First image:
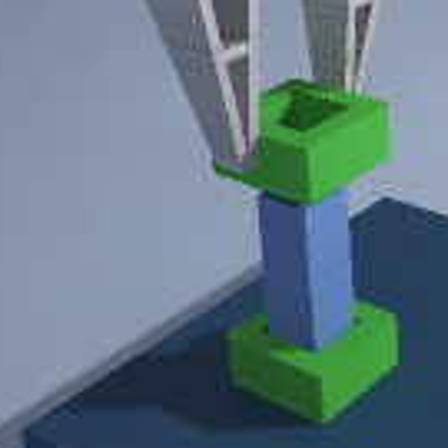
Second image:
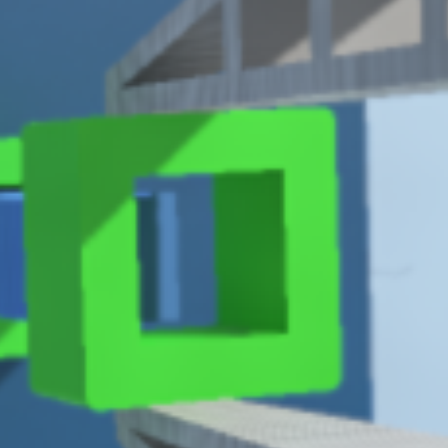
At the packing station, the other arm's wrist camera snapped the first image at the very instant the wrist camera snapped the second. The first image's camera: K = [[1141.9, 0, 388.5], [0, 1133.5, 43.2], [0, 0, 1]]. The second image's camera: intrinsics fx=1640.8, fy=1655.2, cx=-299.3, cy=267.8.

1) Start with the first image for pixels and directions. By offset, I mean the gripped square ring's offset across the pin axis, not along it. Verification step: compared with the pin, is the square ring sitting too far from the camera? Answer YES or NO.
YES
